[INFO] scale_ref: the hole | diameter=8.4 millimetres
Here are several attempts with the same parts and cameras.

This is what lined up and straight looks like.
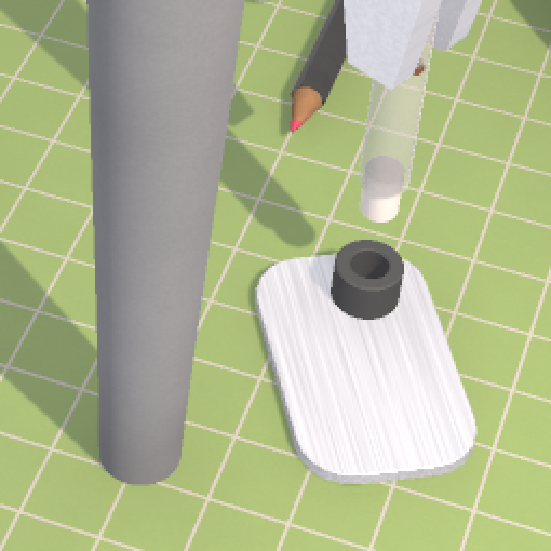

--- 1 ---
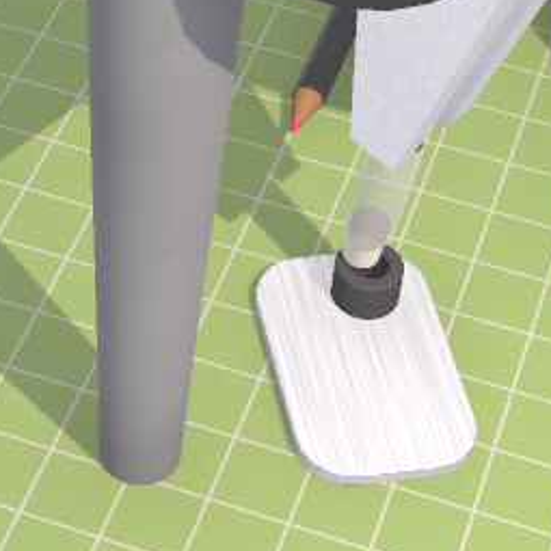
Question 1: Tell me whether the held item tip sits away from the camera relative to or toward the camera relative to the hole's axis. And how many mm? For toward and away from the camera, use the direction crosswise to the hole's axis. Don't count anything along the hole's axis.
Away, 1.6 mm

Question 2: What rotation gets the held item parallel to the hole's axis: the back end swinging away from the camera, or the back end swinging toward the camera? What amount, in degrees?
Away, 6.7°

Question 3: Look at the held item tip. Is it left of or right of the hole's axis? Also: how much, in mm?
Left, 2.3 mm

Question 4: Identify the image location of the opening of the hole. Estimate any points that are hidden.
(369, 263)

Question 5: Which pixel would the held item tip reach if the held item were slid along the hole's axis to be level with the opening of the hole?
(360, 256)

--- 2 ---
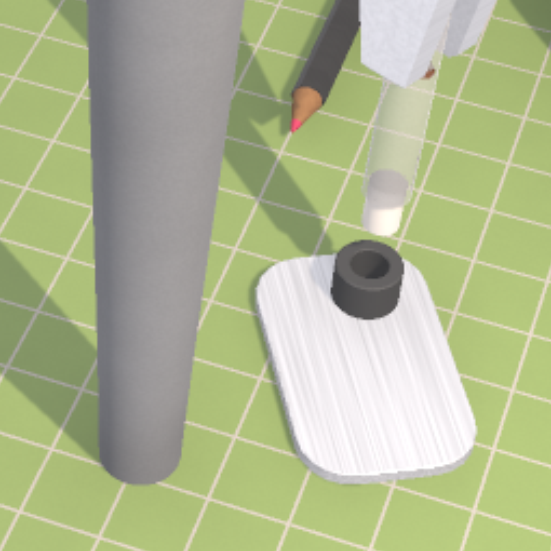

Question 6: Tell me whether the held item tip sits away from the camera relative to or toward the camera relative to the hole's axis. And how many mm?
Away, 1.3 mm

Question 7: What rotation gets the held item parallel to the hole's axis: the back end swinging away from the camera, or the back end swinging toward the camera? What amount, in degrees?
Toward, 6.0°

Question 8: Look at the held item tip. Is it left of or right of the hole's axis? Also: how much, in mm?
Right, 0.8 mm

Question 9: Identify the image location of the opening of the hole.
(369, 263)

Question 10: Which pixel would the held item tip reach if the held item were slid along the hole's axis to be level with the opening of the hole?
(374, 260)

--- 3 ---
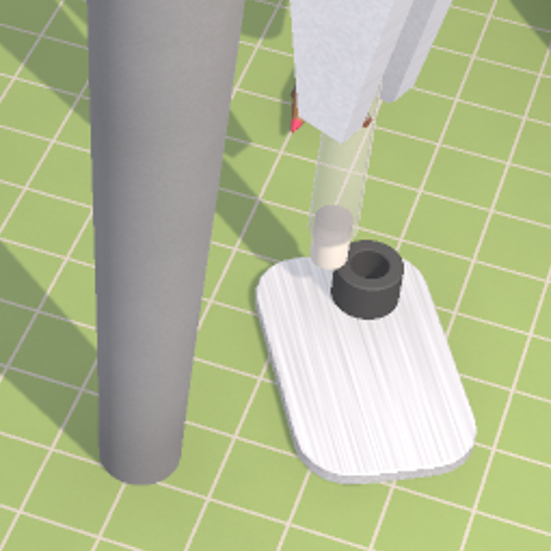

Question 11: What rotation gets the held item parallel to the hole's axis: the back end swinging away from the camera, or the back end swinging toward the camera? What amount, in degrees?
Toward, 1.2°

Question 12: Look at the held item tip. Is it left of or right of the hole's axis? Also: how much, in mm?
Left, 9.1 mm

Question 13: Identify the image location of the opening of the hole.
(369, 263)

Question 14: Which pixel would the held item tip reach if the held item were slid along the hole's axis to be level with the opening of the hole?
(328, 257)

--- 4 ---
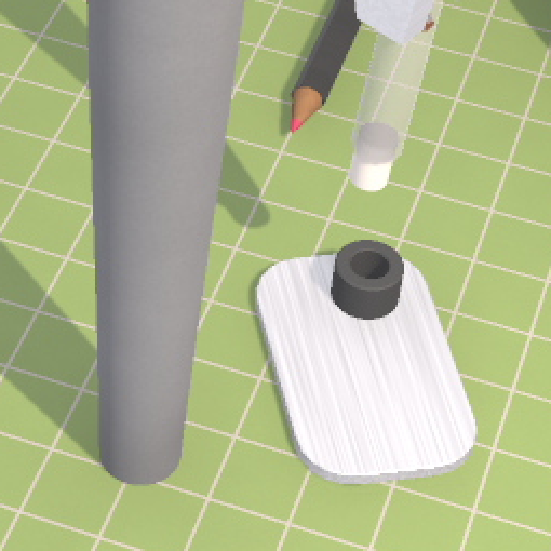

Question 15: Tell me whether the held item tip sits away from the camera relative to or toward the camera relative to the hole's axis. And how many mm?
Toward, 4.5 mm

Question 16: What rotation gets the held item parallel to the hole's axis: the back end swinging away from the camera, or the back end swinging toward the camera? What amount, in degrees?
Toward, 4.2°

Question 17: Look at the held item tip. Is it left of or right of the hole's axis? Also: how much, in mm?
Left, 3.3 mm

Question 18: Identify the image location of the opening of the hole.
(369, 263)

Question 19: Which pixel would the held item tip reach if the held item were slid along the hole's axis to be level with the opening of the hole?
(352, 276)

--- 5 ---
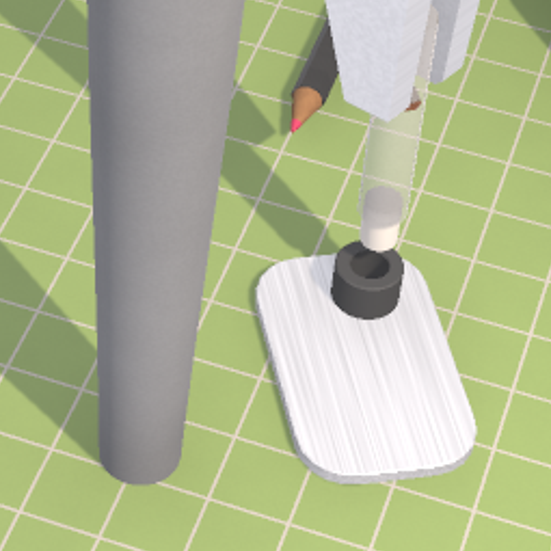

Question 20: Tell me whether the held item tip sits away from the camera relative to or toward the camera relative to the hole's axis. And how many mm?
Away, 1.3 mm

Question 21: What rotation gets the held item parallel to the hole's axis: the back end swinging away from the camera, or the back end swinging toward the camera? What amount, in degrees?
Away, 0.5°

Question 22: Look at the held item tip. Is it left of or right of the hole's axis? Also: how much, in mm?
Right, 0.9 mm

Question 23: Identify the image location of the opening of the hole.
(369, 263)

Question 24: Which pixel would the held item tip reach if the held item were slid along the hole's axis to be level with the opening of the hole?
(374, 260)

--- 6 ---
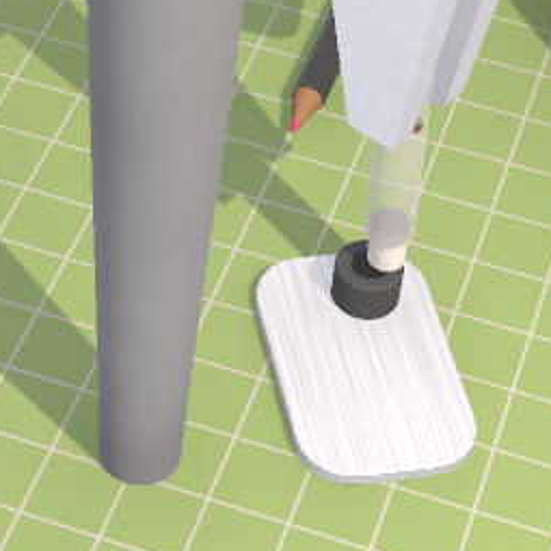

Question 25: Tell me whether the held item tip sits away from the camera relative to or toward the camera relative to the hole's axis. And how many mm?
Away, 0.8 mm

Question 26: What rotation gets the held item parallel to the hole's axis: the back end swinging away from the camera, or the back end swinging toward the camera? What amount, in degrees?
Away, 1.2°

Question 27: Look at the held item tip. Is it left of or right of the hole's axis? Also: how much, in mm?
Right, 3.3 mm

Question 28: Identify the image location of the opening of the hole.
(369, 263)

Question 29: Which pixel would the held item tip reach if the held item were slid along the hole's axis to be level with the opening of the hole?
(385, 263)

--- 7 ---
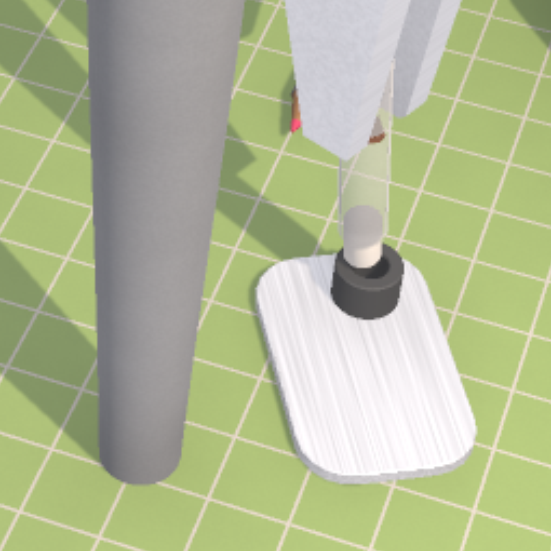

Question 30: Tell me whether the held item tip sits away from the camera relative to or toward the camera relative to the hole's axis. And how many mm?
Away, 0.3 mm

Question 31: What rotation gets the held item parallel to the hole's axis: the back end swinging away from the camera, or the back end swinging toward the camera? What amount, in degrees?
Away, 6.5°

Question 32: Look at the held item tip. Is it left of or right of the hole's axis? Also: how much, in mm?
Left, 1.9 mm

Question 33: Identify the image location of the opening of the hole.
(369, 263)

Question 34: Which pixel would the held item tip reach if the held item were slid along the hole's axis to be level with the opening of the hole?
(361, 261)
